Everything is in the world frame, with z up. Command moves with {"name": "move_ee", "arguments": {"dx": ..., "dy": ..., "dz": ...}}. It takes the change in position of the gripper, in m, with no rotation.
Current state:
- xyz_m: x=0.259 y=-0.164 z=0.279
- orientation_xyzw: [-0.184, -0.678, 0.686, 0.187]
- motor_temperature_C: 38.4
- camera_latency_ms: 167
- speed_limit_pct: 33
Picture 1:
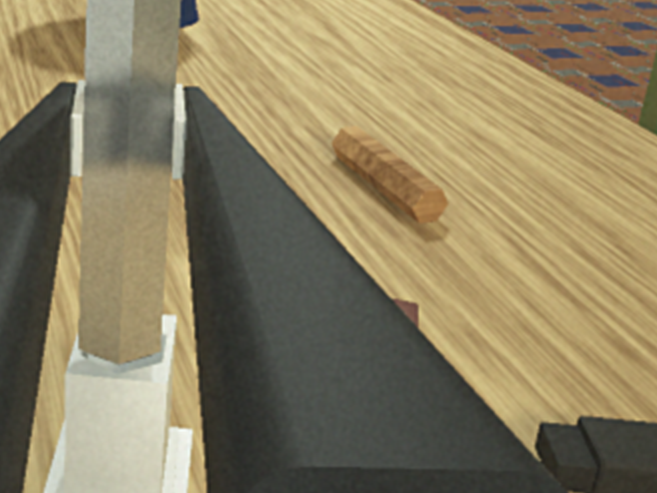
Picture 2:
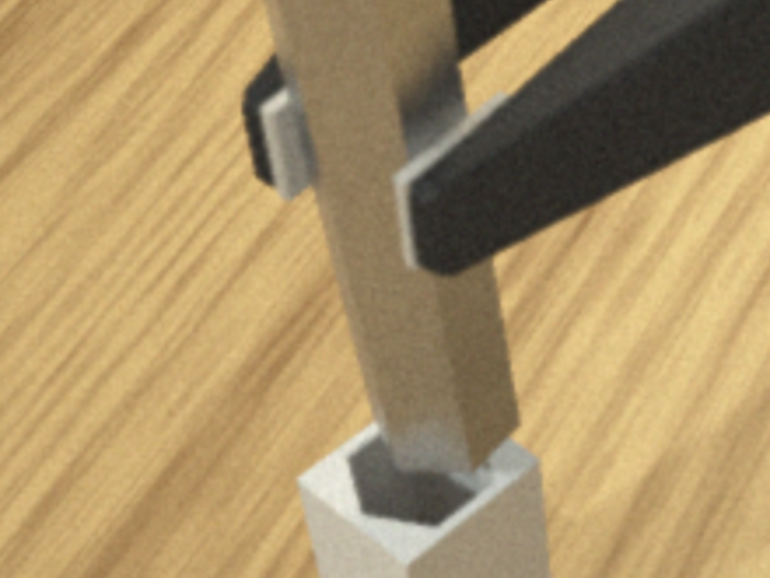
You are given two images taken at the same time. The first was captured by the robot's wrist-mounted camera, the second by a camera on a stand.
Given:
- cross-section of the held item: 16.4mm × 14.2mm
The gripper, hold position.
{"name": "move_ee", "arguments": {"dx": 0.000, "dy": 0.000, "dz": 0.000}}
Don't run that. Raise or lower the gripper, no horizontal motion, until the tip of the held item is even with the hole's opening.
{"name": "move_ee", "arguments": {"dx": 0.000, "dy": 0.000, "dz": -0.004}}
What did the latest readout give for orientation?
[-0.184, -0.678, 0.686, 0.187]
